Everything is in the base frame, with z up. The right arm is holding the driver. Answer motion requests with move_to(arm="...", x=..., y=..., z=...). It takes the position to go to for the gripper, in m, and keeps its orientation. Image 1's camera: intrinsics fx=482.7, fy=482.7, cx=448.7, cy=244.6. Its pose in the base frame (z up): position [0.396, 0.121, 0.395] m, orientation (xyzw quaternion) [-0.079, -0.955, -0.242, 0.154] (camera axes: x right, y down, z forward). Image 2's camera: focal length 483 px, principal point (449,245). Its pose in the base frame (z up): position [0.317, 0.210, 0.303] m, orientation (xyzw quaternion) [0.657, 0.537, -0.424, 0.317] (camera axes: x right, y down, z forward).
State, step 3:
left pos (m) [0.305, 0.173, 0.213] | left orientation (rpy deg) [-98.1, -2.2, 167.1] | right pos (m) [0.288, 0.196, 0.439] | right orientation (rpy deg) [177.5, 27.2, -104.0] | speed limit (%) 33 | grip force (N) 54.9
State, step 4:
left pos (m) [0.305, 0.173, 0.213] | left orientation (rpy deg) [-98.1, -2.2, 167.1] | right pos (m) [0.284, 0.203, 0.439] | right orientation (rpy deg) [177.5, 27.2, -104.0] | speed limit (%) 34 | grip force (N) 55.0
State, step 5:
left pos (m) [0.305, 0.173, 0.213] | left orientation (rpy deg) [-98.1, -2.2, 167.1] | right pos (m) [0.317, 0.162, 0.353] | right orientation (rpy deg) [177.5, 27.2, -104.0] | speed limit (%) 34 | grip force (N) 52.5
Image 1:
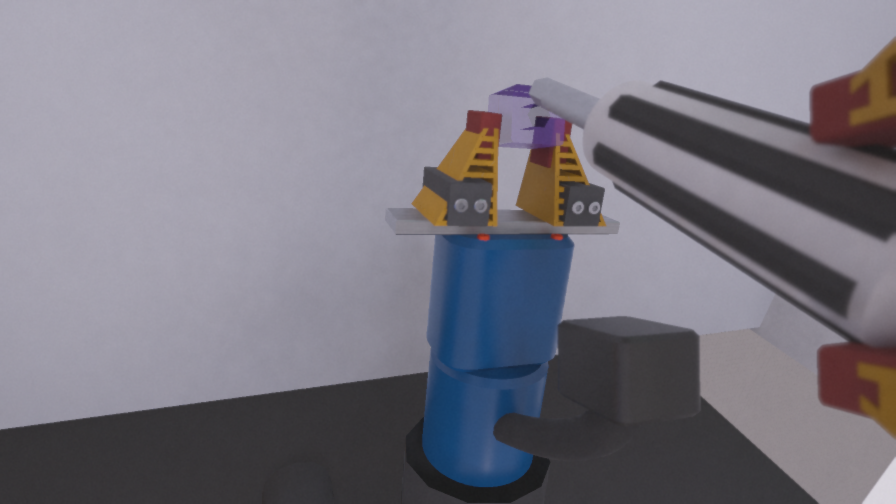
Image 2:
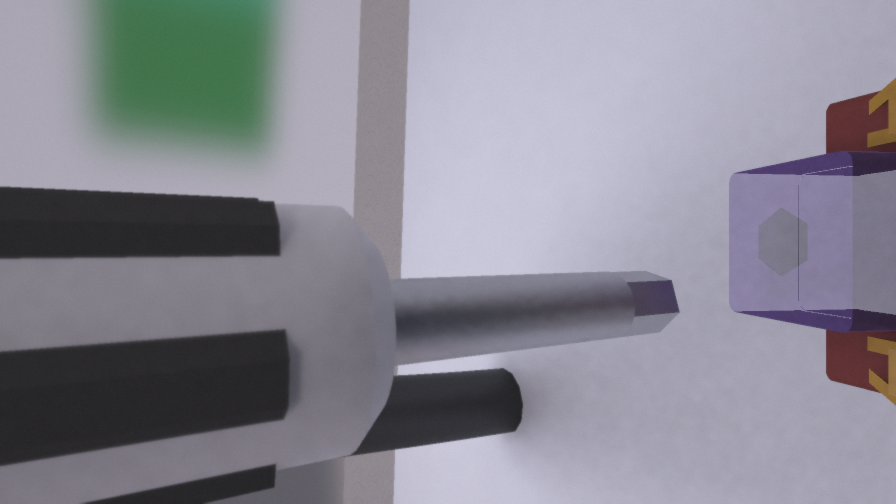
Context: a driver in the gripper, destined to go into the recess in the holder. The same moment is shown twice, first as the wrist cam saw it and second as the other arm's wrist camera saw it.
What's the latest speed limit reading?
34%

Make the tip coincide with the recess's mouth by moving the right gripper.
move_to(arm="right", x=0.310, y=0.174, z=0.340)
